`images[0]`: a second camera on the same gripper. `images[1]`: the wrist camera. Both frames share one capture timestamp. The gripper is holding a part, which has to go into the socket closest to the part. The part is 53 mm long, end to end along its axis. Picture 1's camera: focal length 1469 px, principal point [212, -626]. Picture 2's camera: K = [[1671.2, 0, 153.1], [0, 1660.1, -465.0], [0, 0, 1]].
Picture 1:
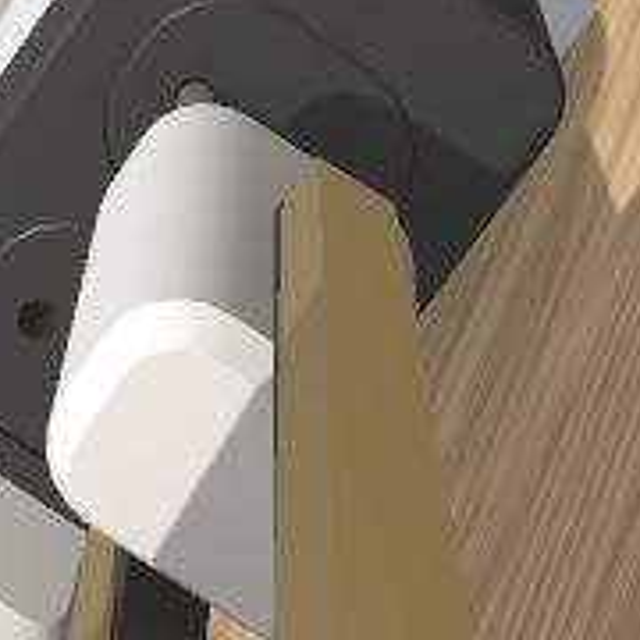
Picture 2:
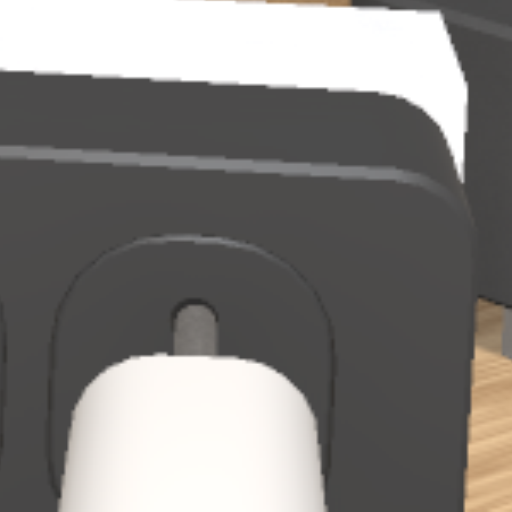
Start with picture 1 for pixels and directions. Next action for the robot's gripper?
It's lined up and straight, so slide it straight in.
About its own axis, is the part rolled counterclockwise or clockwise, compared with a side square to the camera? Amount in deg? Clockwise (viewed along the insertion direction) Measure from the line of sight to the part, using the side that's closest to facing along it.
29 degrees clockwise
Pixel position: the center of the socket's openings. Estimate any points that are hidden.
[259, 141]
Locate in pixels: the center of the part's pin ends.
[261, 140]
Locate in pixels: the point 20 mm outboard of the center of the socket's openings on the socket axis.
[256, 252]
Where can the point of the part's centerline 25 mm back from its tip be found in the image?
[251, 279]
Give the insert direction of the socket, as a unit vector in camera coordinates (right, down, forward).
[0.05, -0.08, 1.00]
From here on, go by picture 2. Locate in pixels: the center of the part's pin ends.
[193, 407]
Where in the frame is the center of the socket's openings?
[190, 405]
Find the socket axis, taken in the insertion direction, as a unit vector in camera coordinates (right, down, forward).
[0.04, -0.08, 1.00]
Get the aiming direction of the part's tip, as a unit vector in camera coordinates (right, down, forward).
[0.03, -0.05, 1.00]
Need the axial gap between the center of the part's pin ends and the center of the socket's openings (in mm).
0
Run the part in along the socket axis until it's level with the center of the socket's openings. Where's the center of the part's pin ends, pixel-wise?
[193, 405]
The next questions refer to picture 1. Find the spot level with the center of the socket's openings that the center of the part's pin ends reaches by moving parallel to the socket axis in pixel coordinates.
[261, 138]
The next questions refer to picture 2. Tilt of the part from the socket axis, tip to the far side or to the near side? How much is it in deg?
2 degrees to the far side
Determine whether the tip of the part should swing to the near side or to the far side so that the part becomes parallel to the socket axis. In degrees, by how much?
2 degrees to the near side
